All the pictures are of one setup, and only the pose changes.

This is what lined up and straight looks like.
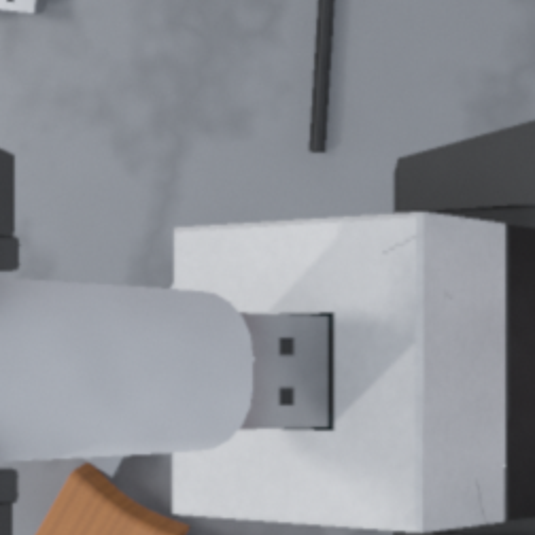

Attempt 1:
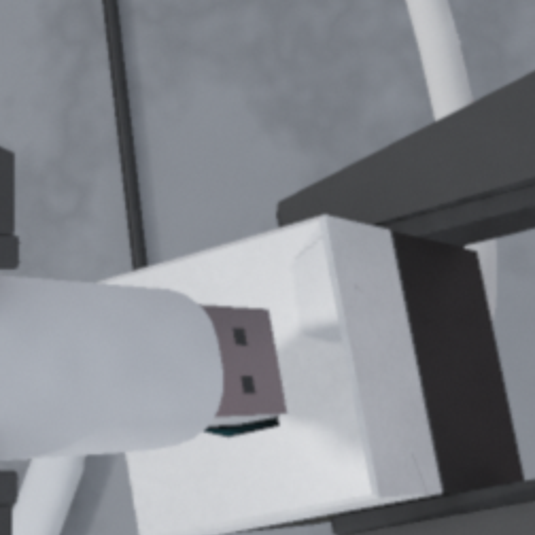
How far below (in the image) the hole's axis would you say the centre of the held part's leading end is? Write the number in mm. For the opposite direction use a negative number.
-1.1

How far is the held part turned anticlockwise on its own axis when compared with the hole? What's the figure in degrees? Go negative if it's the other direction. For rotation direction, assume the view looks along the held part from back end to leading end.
-2
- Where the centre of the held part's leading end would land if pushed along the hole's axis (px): (283, 373)
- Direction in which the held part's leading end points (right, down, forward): [0.58, 0.01, 0.82]

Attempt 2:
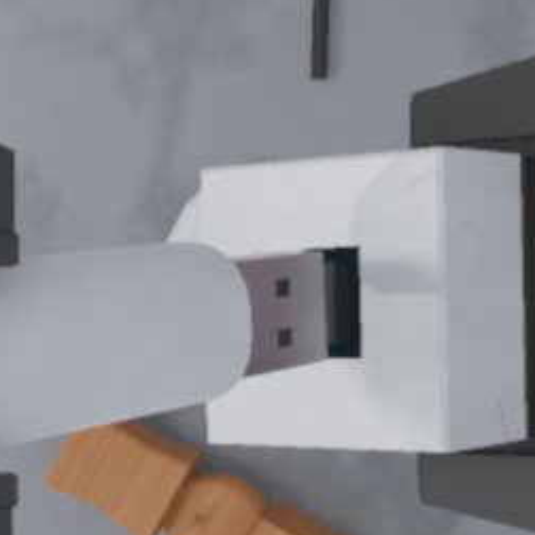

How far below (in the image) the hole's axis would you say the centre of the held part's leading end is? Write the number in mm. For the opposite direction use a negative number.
+0.1

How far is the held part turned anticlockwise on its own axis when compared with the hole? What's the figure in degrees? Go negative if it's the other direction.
-1
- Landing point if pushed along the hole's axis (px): (332, 303)
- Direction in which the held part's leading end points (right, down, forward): [0.66, -0.11, 0.74]

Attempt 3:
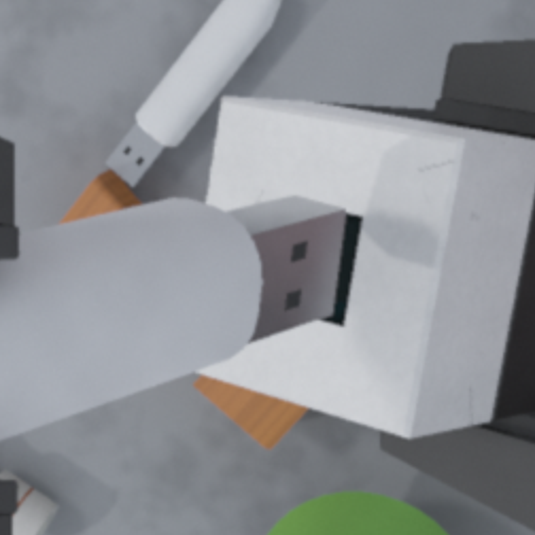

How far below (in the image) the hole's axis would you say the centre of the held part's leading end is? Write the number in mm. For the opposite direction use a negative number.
-0.9

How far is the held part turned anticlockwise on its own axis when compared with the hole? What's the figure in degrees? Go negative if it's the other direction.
-3
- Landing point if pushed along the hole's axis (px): (346, 247)
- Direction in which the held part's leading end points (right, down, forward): [0.68, -0.21, 0.70]

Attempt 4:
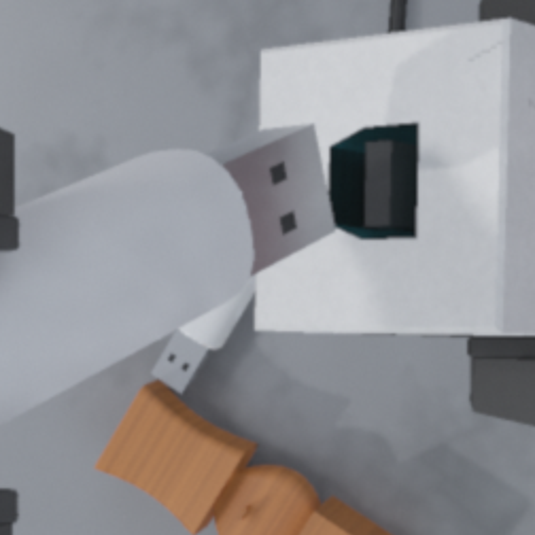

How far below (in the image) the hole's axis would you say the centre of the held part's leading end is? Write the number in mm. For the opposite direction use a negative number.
+0.8

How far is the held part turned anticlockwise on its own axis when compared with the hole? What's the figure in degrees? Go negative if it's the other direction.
+1
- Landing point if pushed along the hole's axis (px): (350, 190)
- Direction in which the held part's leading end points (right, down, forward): [0.65, -0.33, 0.68]

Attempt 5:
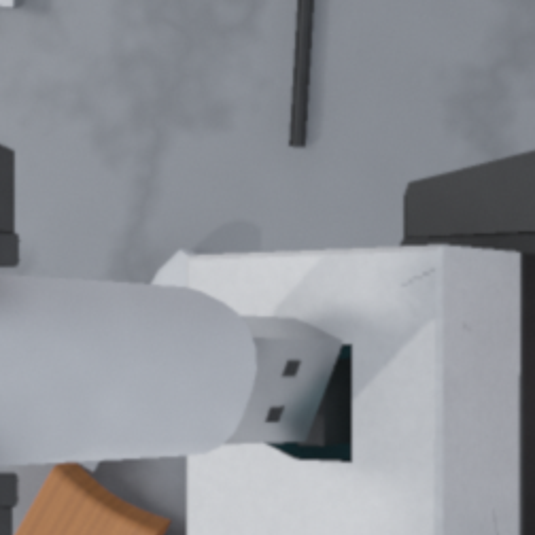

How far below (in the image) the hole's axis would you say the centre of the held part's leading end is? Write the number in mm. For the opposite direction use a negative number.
-2.3

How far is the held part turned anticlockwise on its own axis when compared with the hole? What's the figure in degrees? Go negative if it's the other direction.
-23
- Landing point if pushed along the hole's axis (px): (292, 371)
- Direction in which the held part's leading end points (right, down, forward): [0.67, 0.01, 0.75]

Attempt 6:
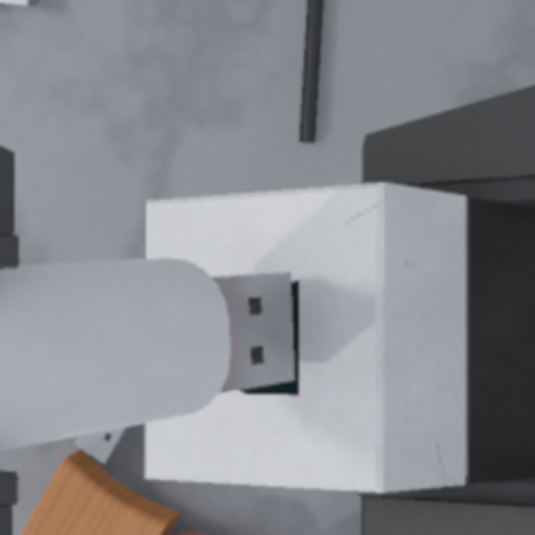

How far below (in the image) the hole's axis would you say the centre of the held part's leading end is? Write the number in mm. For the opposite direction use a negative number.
-0.9

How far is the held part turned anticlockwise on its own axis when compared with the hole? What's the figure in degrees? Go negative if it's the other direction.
0
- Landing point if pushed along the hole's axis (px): (268, 327)
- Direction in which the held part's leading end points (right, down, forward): [0.60, -0.07, 0.80]
